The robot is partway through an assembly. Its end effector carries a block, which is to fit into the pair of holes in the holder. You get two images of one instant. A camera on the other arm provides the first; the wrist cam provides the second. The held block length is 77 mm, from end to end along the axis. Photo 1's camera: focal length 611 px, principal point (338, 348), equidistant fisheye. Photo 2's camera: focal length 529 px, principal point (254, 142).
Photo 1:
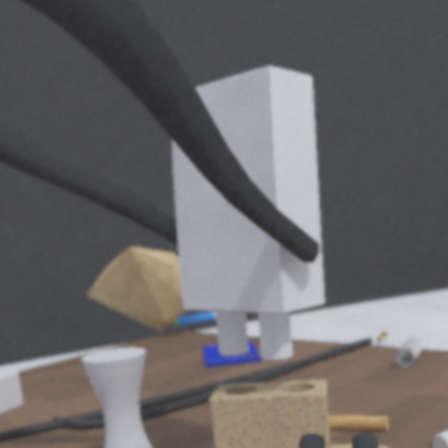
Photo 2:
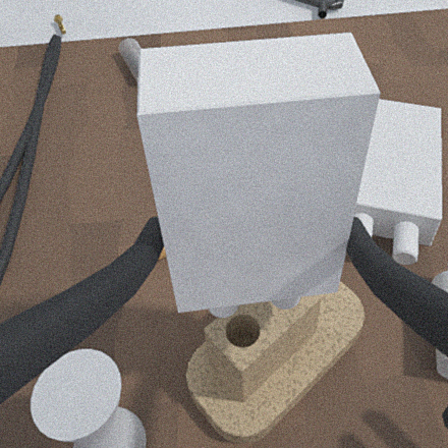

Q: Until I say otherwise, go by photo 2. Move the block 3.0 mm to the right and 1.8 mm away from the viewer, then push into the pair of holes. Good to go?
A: No. Roll the block 35 degrees anticlockwise, as seen from its rear end. Then make that move, and slide it straight in.

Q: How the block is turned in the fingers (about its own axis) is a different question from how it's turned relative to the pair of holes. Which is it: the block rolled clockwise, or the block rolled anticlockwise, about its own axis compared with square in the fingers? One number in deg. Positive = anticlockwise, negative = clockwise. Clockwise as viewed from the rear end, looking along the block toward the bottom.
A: 8
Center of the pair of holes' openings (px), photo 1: (269, 389)
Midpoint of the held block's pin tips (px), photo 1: (255, 355)
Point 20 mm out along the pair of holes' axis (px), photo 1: (263, 320)
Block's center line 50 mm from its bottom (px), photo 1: (242, 179)
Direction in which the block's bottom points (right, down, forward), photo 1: [0.05, 0.98, 0.20]
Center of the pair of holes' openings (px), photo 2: (264, 311)
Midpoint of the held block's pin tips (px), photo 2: (254, 299)
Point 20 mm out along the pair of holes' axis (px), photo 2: (265, 274)
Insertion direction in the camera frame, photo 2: [0.00, 0.71, 0.70]
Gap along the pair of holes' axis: 10.0 mm
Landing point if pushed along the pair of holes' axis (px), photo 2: (254, 317)
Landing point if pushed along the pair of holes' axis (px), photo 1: (258, 388)

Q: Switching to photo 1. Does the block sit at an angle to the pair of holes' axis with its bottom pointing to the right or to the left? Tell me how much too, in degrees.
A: 0 degrees

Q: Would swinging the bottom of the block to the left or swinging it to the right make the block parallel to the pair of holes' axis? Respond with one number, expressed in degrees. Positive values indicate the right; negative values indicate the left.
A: 0
